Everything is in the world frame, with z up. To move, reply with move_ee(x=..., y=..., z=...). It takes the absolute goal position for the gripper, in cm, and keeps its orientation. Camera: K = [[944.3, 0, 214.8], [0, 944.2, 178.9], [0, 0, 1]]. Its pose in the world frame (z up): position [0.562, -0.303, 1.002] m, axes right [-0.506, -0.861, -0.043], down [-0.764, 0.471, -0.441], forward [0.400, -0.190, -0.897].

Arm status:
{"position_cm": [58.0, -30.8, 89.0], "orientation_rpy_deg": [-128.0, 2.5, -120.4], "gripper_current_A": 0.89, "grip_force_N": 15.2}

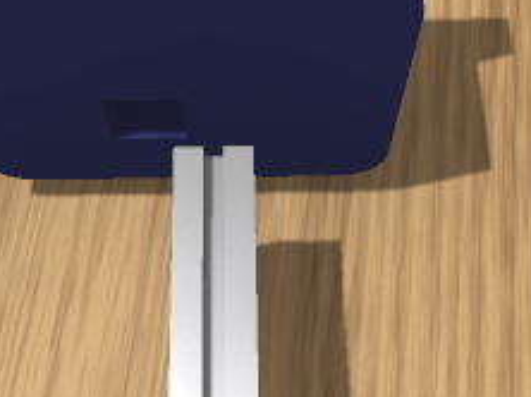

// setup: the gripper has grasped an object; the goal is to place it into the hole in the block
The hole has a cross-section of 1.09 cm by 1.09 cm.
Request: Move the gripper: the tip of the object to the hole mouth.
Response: move_ee(x=59.5, y=-30.5, z=88.3)
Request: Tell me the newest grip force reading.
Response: 15.2 N
